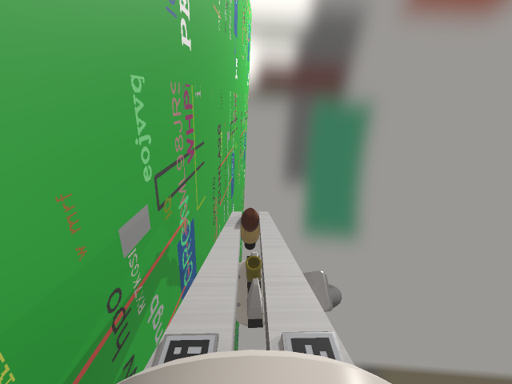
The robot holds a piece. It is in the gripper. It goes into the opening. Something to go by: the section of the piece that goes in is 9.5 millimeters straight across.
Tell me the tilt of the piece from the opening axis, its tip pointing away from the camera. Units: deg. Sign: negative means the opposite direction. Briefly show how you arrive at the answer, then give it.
If it were straight, the piece would be seen about 33° from end-on
It's seen about 19° from end-on
Its tail end leans 33 - 19 = 14° closer to the camera, so its tip points farther from the camera
Answer: +14
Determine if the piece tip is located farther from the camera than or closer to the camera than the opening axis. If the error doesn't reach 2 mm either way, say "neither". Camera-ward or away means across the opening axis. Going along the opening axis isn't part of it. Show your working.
Tip at (250, 244), opening at (253, 262)
Gap along the axis ≈ 15.7 mm
Pushed straight in, it lands at (250, 254)
Its miss has a component of 8.5 px farther from the camera
Scale that way ≈ 1.02 px/mm
Offset = 8.5 / 1.02 = 8.3 mm
Answer: farther
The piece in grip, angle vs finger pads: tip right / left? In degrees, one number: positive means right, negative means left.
0
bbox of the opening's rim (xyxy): [247, 257, 259, 268]
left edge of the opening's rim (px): (247, 262)
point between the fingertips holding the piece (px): (250, 213)
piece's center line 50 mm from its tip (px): (250, 220)
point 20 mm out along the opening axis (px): (253, 250)
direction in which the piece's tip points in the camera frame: [-0.02, 0.52, 0.85]
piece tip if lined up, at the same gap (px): (253, 253)
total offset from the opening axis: 8.8 mm
